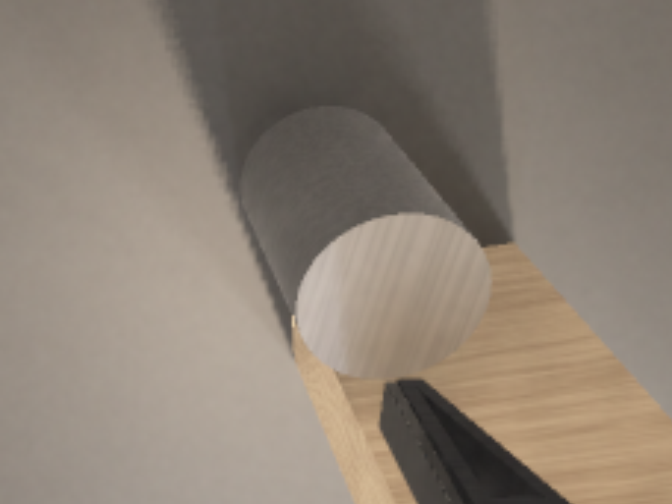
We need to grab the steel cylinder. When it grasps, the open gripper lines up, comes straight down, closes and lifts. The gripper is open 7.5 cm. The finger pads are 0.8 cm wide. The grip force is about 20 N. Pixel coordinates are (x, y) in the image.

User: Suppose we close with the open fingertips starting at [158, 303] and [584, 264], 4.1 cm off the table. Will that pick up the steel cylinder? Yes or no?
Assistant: Yes
